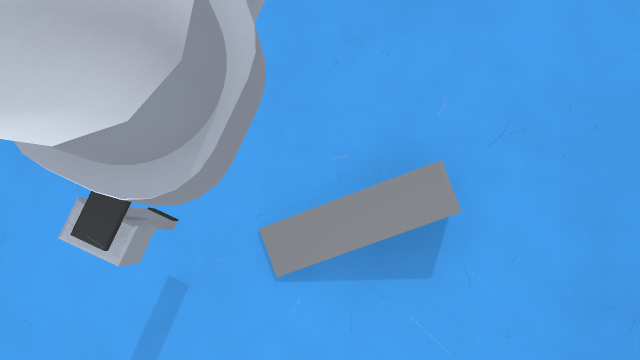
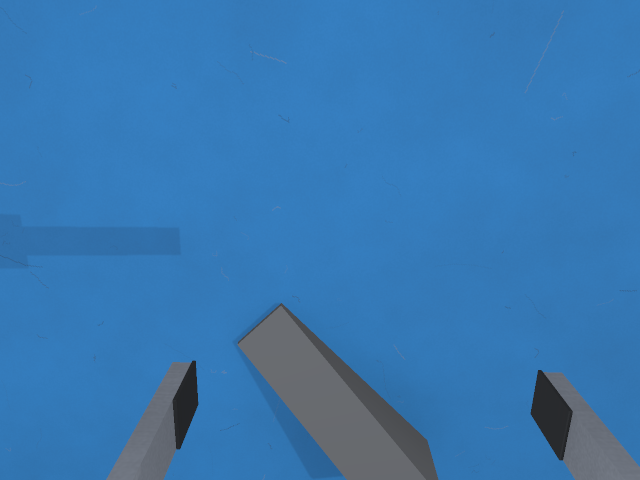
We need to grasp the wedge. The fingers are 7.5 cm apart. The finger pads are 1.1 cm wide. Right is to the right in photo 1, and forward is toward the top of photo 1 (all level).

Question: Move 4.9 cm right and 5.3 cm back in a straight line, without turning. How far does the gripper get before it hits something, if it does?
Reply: All the way
